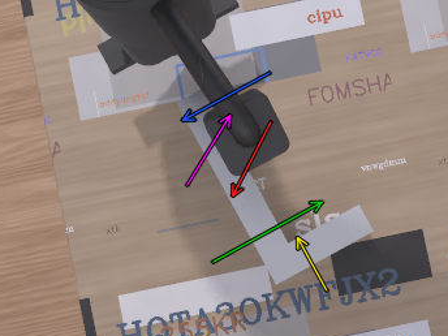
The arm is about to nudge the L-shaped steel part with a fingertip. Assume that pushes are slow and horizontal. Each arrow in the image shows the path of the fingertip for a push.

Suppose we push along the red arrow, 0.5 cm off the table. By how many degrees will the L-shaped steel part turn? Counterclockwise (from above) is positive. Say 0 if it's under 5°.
27
